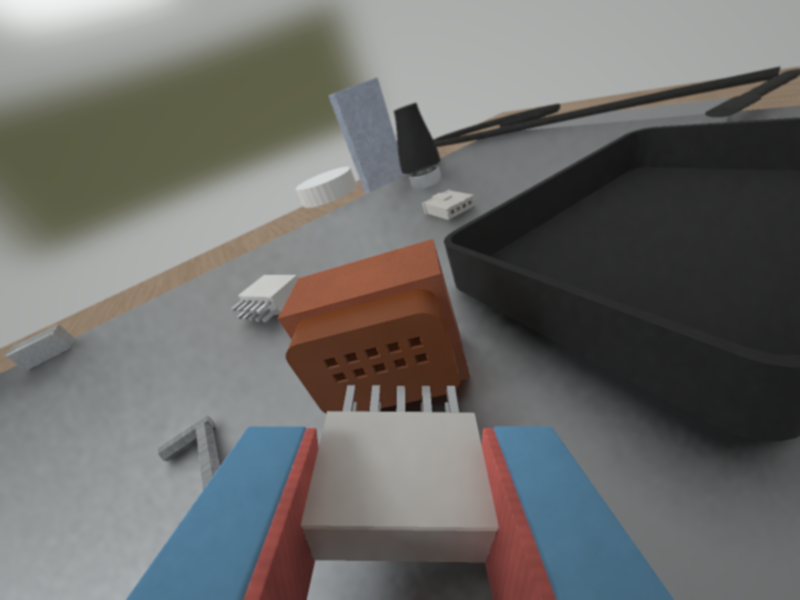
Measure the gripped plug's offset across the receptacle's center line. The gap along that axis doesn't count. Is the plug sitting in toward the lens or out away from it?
out
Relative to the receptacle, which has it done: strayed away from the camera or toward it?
away
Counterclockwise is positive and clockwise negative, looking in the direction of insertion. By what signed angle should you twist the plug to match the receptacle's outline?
+17.8°
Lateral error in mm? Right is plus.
5.7 mm
